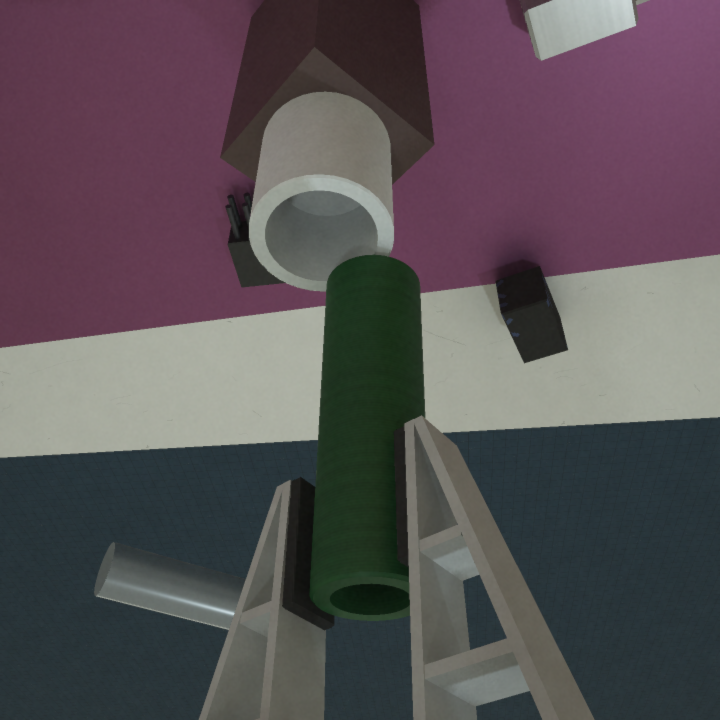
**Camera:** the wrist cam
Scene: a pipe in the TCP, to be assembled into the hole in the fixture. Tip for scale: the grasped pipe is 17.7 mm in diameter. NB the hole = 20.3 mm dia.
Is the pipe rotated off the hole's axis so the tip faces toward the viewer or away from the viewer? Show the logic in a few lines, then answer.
If it were straight, the pipe would be seen about 41° from end-on
It's seen about 47° from end-on
Its tail end leans 47 - 41 = 6° away from the viewer, so its tip points toward the viewer
Answer: Toward
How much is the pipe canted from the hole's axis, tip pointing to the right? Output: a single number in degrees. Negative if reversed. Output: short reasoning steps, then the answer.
Tip at x=373, y=288
50 mm back along its center line: x=371, y=532
If it were straight, that would be at x=375, y=514
The difference has a component of 3.1 px to the left
At about 6.73 px/mm, that's 3.1 / 6.73 = 0.5 mm
Its tail end leans asin(0.5 / 50) = 1° that way, so its tip points to the right
Answer: 1
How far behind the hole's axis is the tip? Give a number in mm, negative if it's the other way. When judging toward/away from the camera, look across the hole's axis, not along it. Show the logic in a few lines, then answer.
Tip at x=373, y=288, hole at x=321, y=238
Gap along the axis ≈ 1.1 mm
Pushed straight in, it lands at x=373, y=284
Its miss has a component of 45.0 px away from the viewer
Scale that way ≈ 4.23 px/mm
Offset = 45.0 / 4.23 = 10.6 mm
Answer: 10.6
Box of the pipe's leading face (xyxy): [326, 254, 419, 318]
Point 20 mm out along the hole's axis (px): x=317, y=314
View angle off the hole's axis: 38°
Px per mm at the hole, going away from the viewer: 4.5
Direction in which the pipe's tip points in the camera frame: [0.01, -0.79, 0.61]
